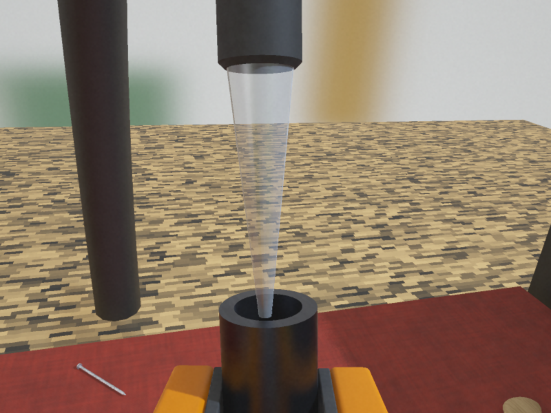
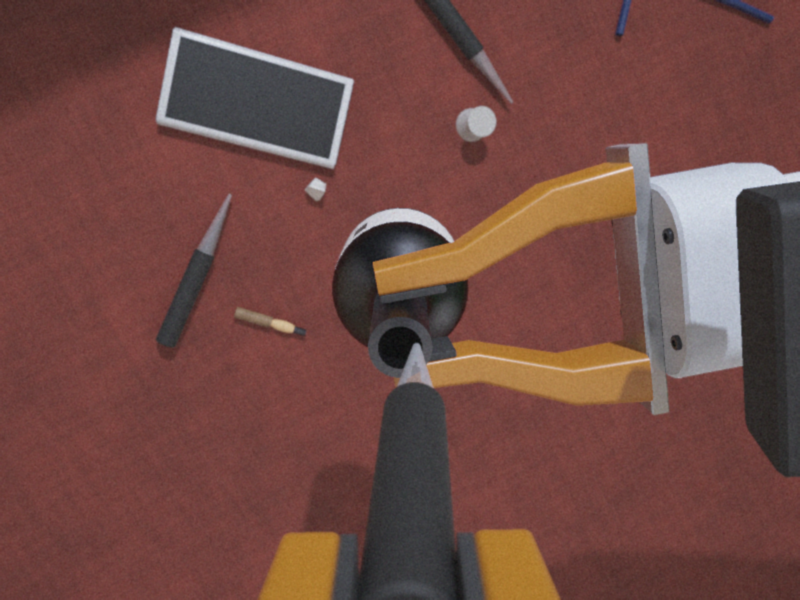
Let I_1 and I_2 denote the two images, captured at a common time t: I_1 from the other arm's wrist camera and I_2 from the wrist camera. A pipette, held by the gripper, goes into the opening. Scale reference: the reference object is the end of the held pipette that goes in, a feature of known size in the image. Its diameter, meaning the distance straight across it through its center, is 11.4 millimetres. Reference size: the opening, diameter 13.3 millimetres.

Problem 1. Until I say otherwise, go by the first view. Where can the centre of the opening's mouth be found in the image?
(268, 306)
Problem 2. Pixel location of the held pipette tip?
(265, 315)
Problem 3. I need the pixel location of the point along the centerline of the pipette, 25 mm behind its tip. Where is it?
(262, 180)
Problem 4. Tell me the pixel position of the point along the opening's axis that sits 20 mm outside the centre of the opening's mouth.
(265, 205)
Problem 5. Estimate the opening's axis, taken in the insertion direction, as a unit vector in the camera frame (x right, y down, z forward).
[0.02, 0.98, 0.18]
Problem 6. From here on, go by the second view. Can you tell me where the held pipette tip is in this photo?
(416, 346)
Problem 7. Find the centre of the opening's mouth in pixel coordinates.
(400, 347)
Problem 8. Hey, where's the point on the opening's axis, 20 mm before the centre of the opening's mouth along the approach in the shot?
(400, 372)
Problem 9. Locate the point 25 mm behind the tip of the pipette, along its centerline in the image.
(415, 378)
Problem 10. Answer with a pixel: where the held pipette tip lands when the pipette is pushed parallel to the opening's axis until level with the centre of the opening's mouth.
(416, 346)
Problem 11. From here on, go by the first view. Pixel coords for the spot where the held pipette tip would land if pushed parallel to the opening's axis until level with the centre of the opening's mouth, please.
(265, 316)
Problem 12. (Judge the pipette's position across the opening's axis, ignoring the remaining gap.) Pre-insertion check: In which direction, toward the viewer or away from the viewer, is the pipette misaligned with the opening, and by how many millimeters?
Toward the viewer, 4.8 mm
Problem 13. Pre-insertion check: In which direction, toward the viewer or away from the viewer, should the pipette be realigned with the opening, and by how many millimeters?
Away from the viewer, 4.8 mm
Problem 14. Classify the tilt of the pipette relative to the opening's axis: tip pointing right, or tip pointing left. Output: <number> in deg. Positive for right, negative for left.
0
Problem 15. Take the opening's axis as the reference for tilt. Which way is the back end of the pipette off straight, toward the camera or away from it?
Away from the camera, by 2°.
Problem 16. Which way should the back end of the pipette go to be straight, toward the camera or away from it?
Toward the camera, by 2°.
